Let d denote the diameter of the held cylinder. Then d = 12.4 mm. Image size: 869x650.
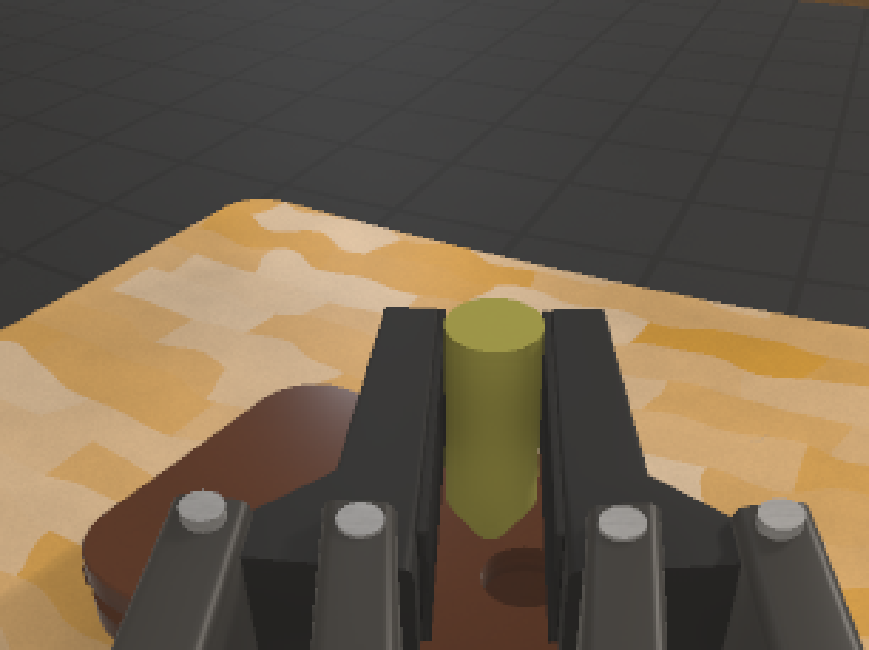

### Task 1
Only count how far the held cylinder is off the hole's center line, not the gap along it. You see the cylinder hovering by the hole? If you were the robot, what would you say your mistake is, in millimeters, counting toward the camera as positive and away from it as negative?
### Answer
-1.5 mm
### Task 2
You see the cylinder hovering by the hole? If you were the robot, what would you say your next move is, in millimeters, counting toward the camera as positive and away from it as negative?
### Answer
+1.5 mm
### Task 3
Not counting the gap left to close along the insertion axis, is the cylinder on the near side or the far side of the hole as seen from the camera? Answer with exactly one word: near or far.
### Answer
far
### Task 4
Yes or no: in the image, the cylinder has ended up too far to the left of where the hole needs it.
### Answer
Yes
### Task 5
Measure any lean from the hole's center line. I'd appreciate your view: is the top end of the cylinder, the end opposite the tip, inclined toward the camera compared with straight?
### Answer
Yes
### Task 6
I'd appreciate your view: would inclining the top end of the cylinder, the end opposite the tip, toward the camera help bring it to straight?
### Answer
No
